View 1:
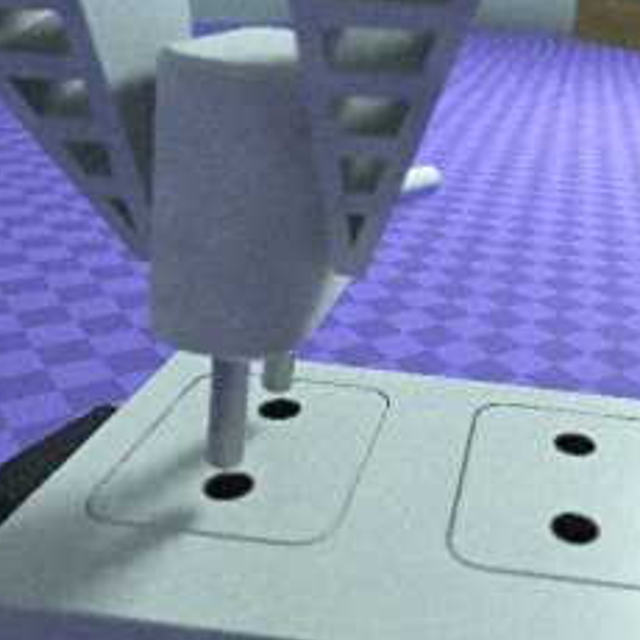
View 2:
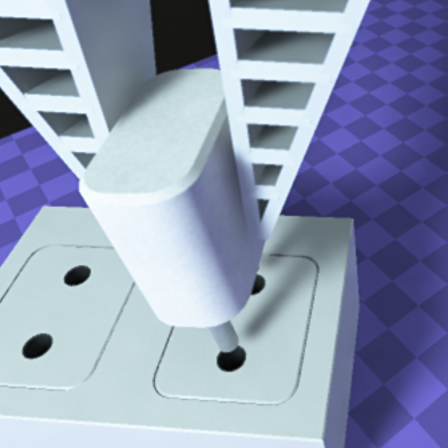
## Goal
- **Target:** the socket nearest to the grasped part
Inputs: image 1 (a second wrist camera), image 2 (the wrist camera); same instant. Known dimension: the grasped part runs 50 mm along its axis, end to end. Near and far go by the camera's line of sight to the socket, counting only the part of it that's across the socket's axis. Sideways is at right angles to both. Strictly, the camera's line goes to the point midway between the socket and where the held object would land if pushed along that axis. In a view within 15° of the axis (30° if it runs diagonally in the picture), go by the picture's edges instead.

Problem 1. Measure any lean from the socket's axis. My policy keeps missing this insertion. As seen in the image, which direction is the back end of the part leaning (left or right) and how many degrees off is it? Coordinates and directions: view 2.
Left, 3 degrees
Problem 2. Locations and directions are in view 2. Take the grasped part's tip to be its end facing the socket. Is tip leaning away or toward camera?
toward
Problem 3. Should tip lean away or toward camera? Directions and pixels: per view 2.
away
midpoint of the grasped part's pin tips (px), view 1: (253, 421)
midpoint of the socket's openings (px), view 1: (256, 444)
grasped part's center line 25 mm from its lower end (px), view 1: (265, 245)
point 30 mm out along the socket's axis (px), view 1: (258, 234)
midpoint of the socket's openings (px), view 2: (242, 319)
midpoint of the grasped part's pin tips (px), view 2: (240, 305)
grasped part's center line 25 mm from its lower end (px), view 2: (208, 229)
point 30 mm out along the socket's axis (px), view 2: (212, 230)
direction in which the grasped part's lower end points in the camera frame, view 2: [0.09, 0.72, 0.69]
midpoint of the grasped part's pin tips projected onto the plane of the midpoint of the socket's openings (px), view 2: (243, 315)
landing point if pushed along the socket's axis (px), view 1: (252, 448)
